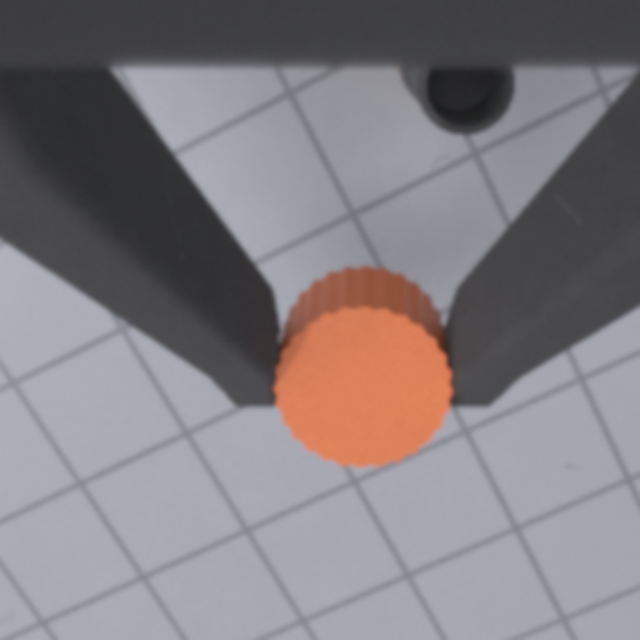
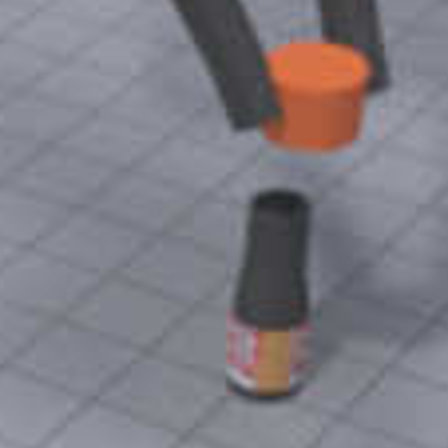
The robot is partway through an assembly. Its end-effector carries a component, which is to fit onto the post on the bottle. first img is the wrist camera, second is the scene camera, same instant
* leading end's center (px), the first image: (363, 343)
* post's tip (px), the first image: (466, 86)
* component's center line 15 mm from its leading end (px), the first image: (362, 388)
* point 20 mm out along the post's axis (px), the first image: (478, 110)
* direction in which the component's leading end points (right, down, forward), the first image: [0.02, -0.43, 0.90]
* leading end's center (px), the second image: (309, 126)
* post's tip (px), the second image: (280, 203)
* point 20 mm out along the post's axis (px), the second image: (287, 130)
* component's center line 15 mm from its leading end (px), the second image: (315, 67)
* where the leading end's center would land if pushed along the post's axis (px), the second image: (294, 272)
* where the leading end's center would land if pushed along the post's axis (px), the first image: (360, 261)
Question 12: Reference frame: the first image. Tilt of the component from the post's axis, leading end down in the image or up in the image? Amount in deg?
up, 2°
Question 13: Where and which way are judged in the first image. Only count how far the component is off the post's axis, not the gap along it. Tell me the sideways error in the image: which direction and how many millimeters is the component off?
Left, 16.6 mm
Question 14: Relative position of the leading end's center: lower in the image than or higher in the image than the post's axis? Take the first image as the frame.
lower
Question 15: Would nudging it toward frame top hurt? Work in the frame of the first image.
No
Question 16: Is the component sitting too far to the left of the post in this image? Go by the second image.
No
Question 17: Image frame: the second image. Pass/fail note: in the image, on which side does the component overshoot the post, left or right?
Right
